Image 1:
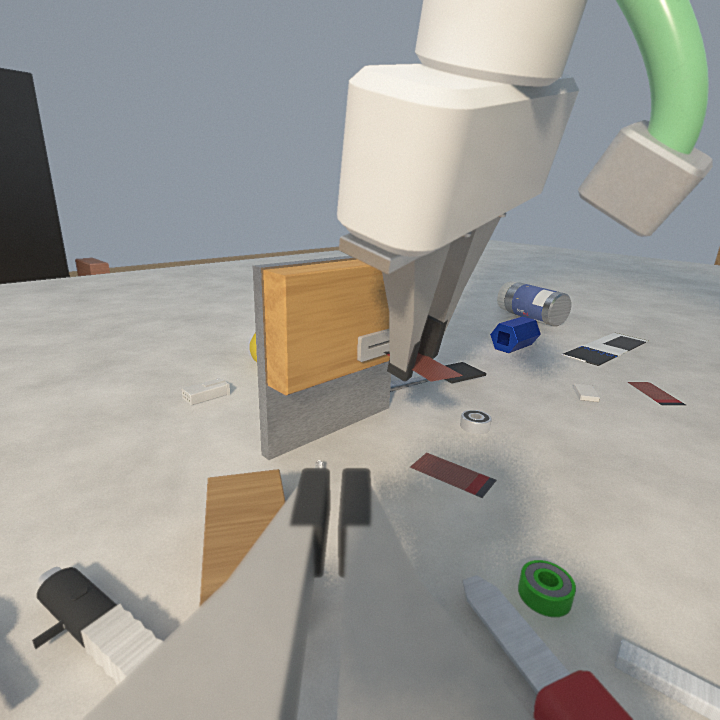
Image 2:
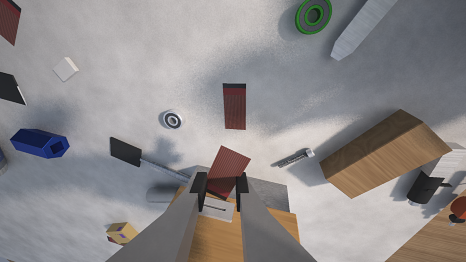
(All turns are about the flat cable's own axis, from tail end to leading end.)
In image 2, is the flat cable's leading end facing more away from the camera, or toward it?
Away
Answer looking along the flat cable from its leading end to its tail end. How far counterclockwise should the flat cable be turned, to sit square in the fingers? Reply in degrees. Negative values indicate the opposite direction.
-13
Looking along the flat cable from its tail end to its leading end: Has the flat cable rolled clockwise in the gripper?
Yes
